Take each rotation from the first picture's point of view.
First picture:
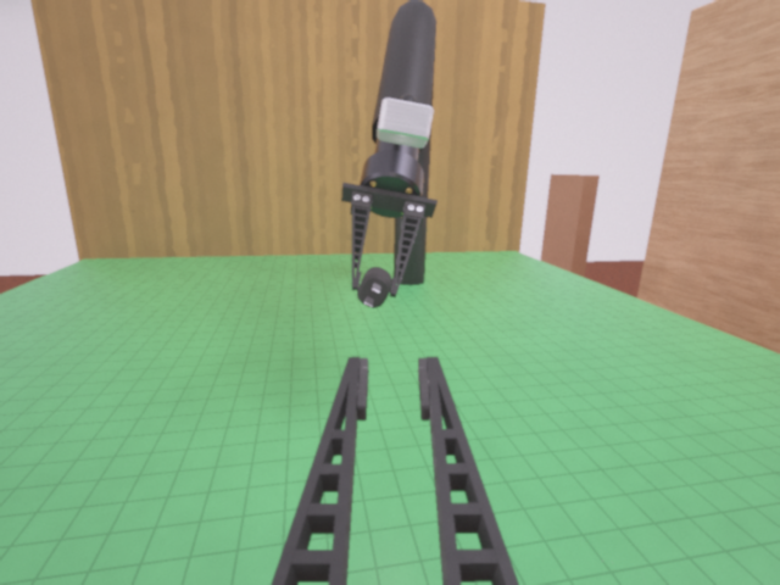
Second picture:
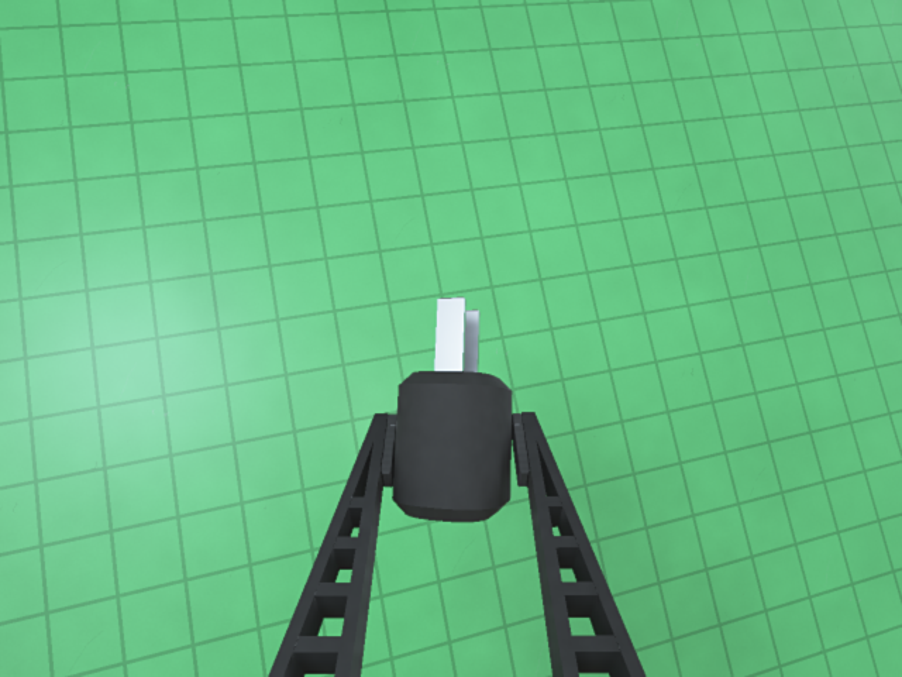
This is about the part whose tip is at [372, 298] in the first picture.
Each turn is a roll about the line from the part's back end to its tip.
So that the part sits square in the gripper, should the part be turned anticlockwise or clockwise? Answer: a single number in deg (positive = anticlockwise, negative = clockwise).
17.3
